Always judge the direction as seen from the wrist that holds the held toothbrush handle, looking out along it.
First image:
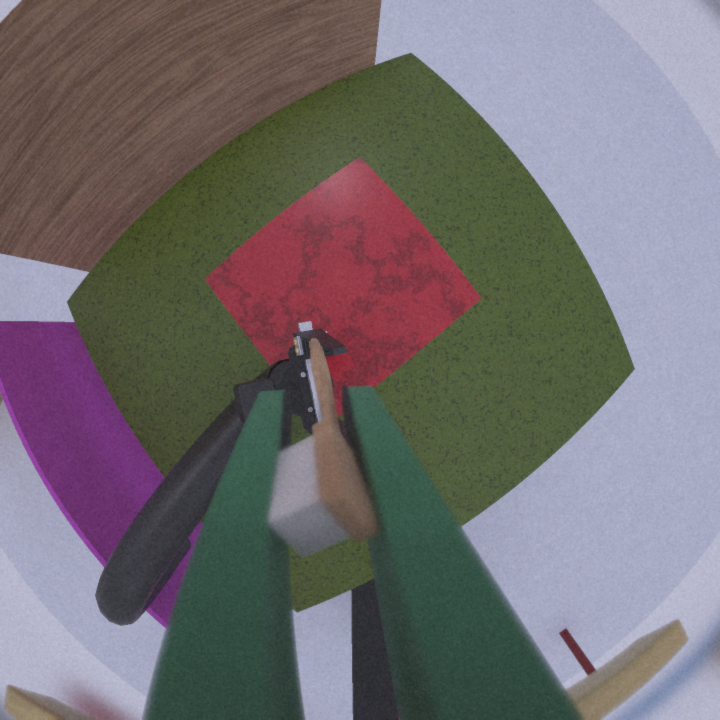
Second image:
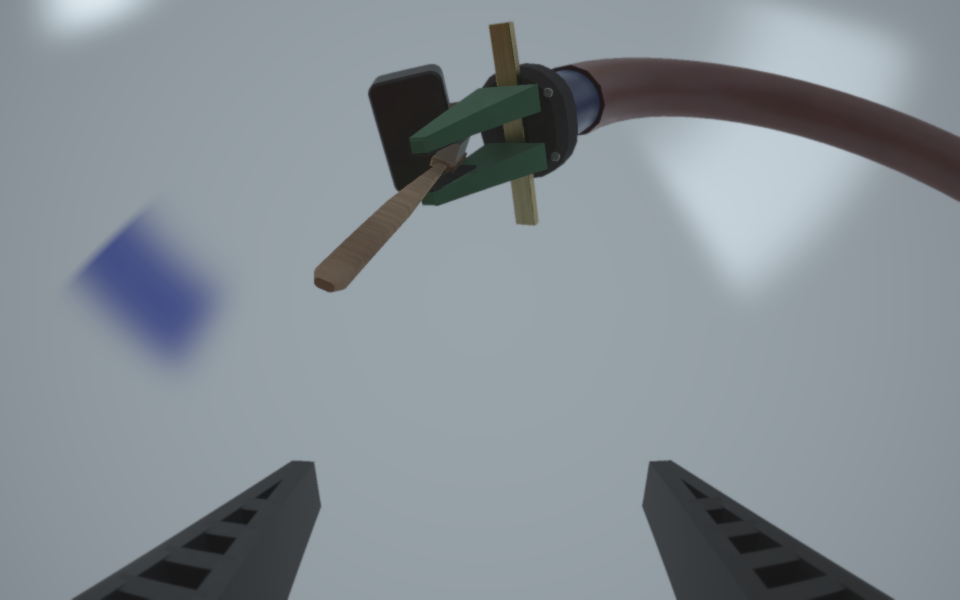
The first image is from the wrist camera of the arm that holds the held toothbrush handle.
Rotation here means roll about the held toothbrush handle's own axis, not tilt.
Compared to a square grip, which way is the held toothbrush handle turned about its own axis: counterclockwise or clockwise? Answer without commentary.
Counterclockwise

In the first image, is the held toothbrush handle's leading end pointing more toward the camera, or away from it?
Away

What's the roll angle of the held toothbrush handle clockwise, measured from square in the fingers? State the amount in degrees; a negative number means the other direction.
-27
